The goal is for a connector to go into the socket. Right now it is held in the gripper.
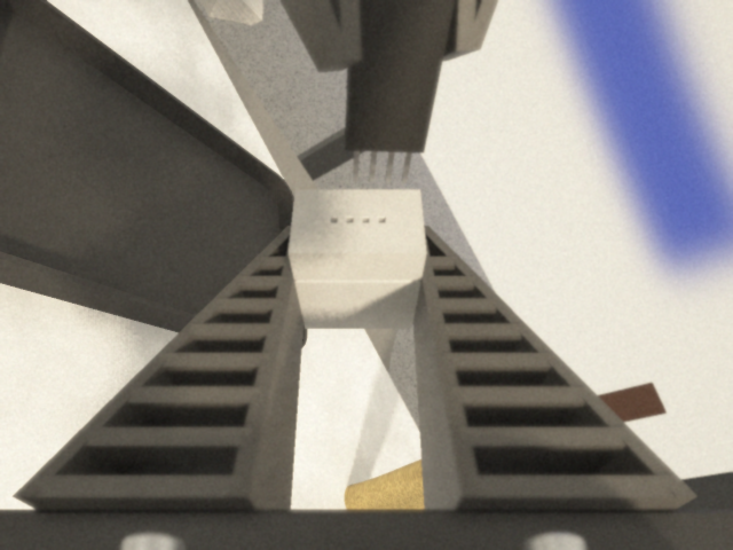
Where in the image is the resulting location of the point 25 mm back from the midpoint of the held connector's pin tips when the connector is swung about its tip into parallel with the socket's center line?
[386, 12]
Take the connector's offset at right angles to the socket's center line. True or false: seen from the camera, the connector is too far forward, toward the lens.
False
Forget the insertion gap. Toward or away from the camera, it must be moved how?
Toward the camera
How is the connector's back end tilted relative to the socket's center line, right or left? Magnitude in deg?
right, 3 degrees
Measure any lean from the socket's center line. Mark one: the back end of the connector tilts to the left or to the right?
right
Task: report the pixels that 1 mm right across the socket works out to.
6.3
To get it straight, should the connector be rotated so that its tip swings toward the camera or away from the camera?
Away from the camera
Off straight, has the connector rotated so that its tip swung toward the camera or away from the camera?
Toward the camera
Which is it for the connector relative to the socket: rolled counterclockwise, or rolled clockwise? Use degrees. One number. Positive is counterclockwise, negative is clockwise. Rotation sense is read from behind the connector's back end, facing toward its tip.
2
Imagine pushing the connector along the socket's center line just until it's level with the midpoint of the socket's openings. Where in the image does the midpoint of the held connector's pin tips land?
[378, 203]
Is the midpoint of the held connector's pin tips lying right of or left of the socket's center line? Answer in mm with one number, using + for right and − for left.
3.3
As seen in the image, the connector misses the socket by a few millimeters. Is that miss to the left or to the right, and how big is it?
To the right, 3.3 mm
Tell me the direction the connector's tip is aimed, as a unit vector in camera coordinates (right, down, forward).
[-0.06, 0.62, 0.78]
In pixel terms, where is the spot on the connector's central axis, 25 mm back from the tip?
[400, 5]
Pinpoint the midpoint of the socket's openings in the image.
[357, 219]
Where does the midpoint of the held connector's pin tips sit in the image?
[379, 180]
